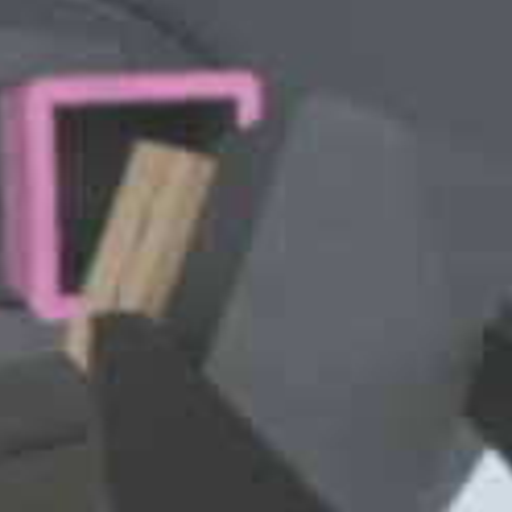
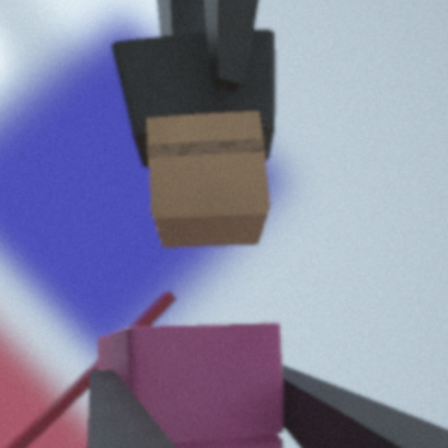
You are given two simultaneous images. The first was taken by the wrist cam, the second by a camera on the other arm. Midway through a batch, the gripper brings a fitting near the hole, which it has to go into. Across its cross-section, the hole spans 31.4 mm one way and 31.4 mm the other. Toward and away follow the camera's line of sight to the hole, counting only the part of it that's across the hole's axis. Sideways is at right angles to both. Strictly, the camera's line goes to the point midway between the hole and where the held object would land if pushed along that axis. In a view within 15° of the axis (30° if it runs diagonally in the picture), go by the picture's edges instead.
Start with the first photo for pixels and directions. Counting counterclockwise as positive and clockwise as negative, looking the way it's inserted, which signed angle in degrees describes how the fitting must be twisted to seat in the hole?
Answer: 22°
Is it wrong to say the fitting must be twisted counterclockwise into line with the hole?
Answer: No
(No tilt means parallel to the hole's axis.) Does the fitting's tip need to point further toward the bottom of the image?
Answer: Yes
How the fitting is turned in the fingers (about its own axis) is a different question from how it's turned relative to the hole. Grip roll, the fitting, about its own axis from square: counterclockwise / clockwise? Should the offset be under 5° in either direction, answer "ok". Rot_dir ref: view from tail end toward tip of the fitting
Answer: Clockwise
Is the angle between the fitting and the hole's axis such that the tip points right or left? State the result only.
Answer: Left
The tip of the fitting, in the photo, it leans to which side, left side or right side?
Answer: left
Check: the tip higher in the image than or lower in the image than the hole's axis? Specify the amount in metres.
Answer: Lower, 0.010 m
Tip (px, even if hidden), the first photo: [195, 275]
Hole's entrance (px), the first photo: [149, 195]
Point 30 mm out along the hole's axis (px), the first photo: [195, 205]
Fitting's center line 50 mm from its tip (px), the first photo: [326, 350]
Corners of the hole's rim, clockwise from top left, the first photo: [53, 104], [235, 97], [241, 282], [59, 294]
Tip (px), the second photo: [211, 232]
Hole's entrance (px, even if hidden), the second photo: [182, 331]
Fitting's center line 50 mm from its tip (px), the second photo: [197, 78]
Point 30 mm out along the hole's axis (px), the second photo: [175, 221]
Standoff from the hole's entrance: 0.027 m
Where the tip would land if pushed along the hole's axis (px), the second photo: [217, 330]
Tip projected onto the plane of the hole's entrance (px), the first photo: [153, 257]
